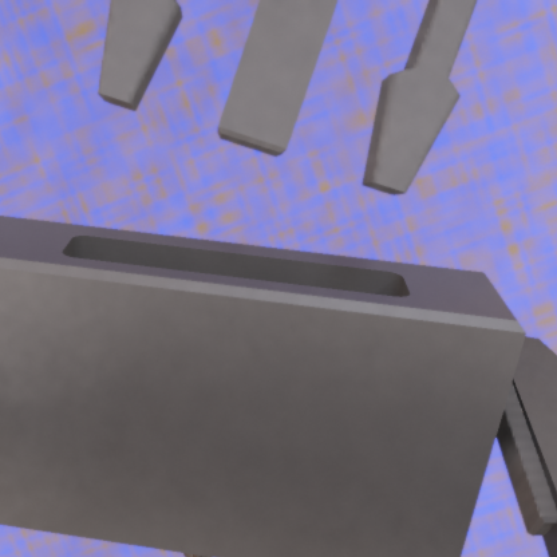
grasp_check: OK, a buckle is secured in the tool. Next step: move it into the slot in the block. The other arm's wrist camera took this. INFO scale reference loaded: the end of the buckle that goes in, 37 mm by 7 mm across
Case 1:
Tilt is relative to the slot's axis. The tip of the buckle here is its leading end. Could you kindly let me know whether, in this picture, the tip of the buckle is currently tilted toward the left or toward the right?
The tip is tilted toward the left.
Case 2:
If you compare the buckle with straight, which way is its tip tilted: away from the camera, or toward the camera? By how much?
Toward the camera, 16 degrees
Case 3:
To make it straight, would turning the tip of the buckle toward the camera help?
No
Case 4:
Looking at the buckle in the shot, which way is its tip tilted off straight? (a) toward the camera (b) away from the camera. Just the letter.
a
